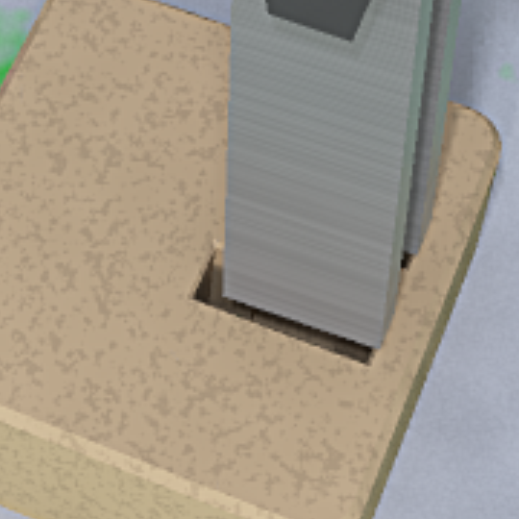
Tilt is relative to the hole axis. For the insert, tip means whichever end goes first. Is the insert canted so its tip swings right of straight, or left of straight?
Right
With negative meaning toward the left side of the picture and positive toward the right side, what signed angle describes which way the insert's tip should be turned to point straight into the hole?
-3°
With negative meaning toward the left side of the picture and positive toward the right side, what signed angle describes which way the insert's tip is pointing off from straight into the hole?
+3°
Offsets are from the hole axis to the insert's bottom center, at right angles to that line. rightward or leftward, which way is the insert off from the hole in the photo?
rightward
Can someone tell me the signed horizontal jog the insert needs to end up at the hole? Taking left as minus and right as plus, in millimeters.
-2.9 mm
